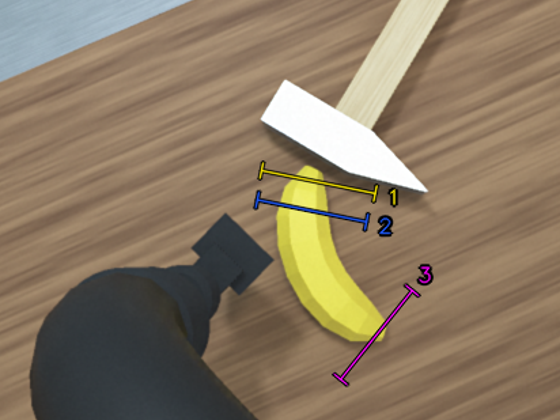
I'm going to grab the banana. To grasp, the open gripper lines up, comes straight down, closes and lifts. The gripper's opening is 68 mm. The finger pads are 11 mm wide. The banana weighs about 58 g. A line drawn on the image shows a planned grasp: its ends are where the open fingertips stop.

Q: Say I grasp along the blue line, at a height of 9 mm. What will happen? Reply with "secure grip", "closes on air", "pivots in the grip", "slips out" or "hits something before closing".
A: secure grip
